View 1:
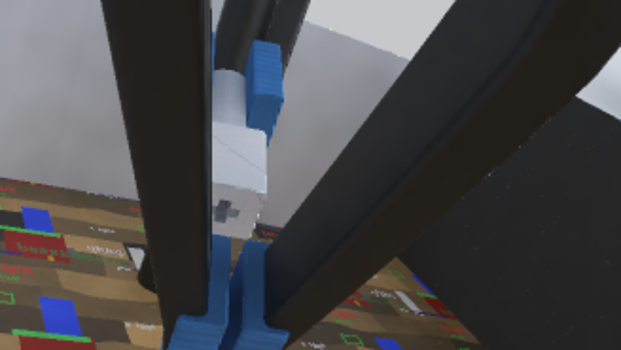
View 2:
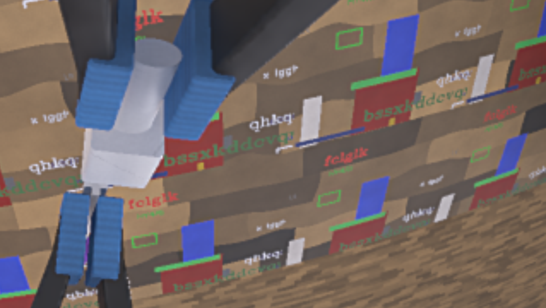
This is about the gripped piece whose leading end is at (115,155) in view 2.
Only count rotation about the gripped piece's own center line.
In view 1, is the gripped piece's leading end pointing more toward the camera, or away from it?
toward
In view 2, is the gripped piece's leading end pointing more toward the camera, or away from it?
away
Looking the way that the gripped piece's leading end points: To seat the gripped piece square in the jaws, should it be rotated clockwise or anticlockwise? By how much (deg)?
0°
